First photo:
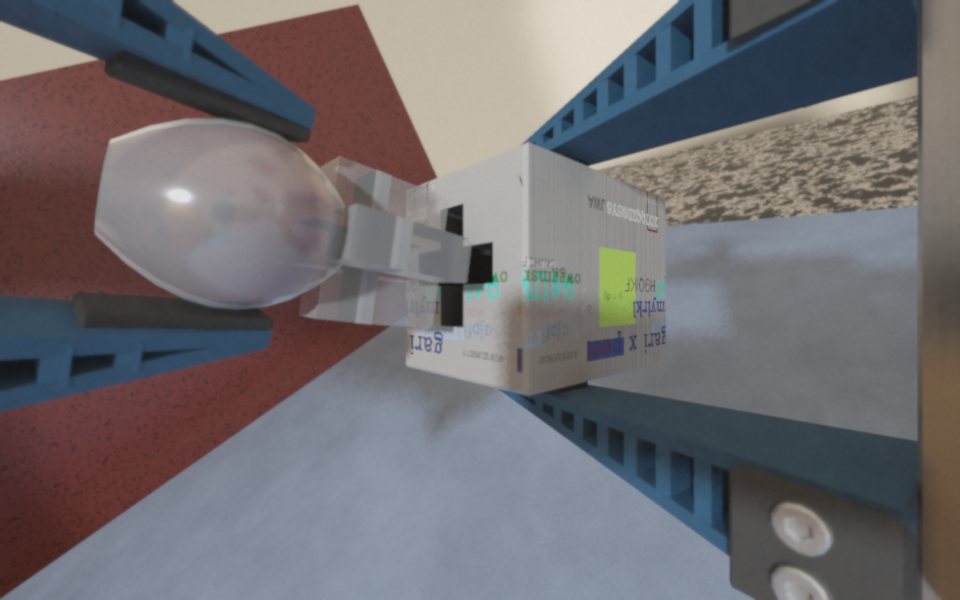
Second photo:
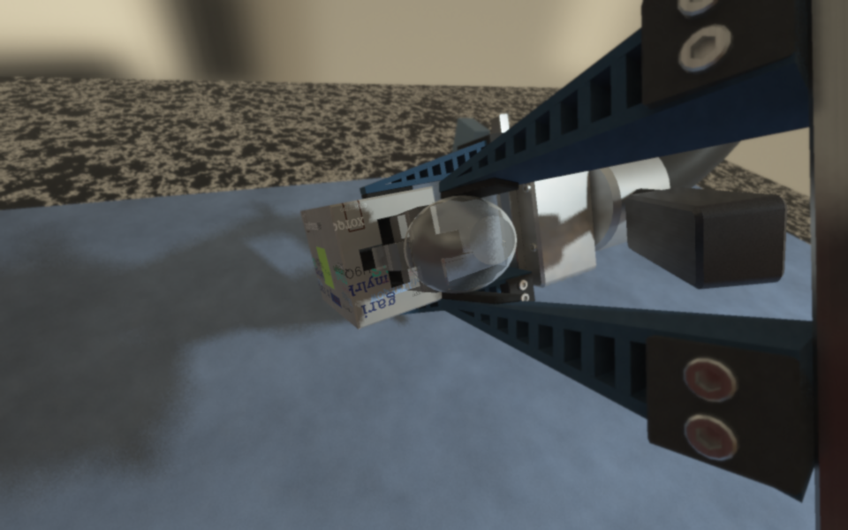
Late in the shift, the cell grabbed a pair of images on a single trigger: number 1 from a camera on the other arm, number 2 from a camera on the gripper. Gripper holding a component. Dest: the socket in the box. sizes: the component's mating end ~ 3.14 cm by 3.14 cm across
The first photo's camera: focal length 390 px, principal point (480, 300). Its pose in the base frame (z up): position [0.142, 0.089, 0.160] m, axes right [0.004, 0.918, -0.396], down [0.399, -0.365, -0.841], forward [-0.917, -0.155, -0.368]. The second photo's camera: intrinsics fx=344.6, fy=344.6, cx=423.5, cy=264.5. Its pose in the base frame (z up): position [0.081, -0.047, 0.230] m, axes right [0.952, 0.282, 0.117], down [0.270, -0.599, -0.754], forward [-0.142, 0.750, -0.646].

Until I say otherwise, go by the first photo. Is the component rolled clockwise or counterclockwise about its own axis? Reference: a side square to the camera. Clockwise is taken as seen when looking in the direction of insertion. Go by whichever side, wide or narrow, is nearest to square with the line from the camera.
Counterclockwise
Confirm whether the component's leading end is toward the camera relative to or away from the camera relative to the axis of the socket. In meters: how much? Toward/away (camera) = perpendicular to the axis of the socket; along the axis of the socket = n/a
Toward, 0.0021 m
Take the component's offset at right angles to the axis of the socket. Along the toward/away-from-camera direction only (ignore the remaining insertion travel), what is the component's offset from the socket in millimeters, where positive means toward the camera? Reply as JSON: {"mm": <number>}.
{"mm": 2.1}
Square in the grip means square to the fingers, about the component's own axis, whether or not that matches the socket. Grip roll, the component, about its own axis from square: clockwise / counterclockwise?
Counterclockwise
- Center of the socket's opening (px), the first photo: (451, 266)
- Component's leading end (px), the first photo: (429, 264)
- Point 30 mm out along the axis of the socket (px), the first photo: (339, 258)
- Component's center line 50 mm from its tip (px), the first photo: (172, 203)
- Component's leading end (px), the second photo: (406, 252)
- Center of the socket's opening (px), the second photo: (394, 251)
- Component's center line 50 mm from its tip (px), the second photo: (476, 242)
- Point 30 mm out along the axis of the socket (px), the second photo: (426, 257)
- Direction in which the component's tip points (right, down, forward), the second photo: [-0.47, 0.02, 0.88]
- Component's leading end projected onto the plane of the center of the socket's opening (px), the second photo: (398, 250)
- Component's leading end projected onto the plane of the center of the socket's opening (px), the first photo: (456, 266)
